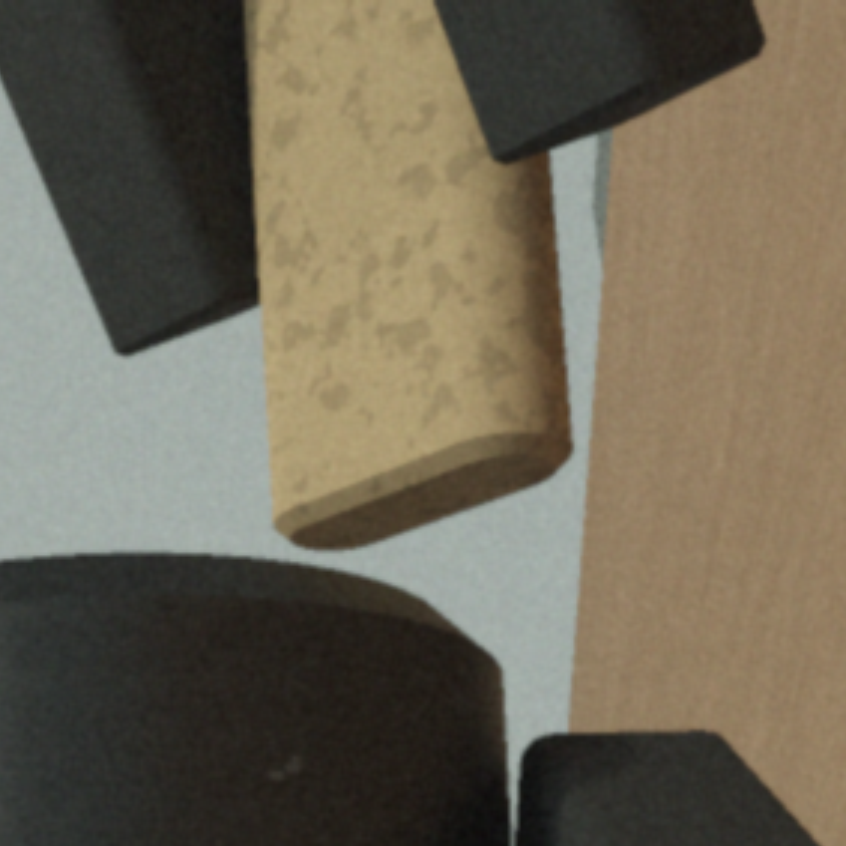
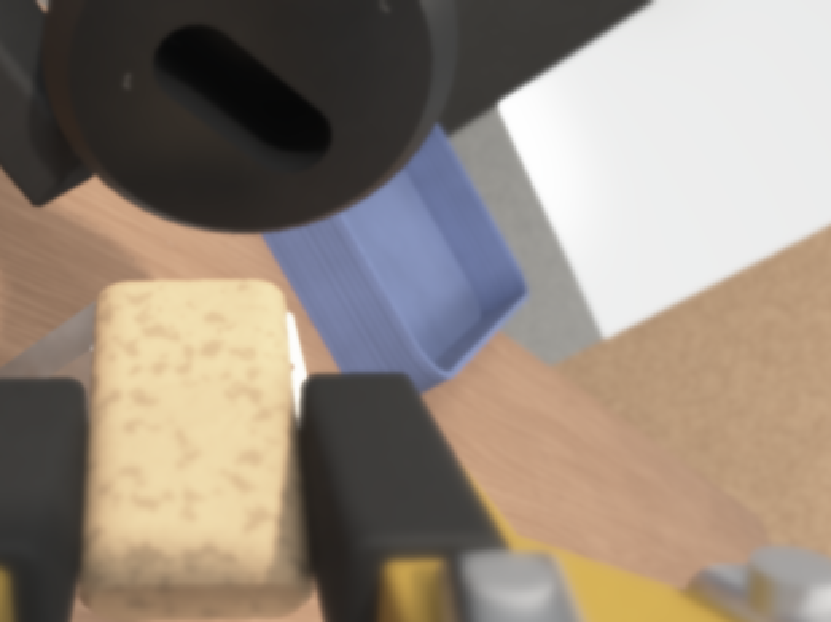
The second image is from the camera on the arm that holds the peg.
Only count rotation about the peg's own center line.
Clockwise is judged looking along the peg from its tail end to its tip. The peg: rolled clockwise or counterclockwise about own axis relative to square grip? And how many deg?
0°
